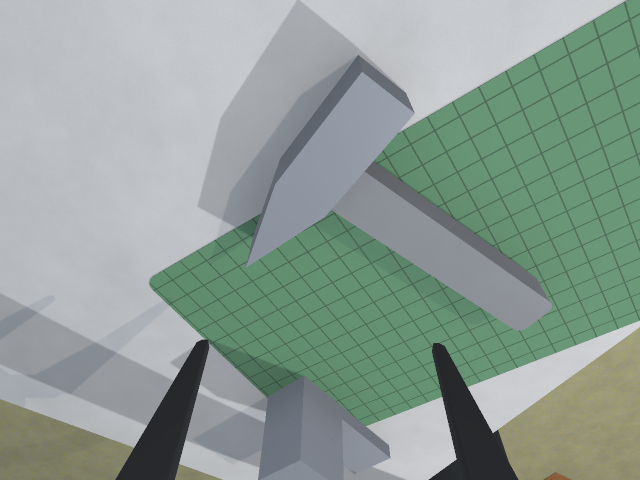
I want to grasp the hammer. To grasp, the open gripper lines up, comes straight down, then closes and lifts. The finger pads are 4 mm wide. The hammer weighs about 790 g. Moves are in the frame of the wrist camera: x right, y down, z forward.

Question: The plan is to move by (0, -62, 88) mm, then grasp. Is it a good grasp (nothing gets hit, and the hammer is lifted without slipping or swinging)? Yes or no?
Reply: No

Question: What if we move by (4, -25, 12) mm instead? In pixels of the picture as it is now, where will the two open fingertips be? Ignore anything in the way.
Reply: (228, 262) and (436, 265)

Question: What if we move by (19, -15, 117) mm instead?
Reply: (290, 270) and (418, 272)

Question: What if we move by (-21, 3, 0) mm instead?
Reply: (141, 353) and (365, 356)
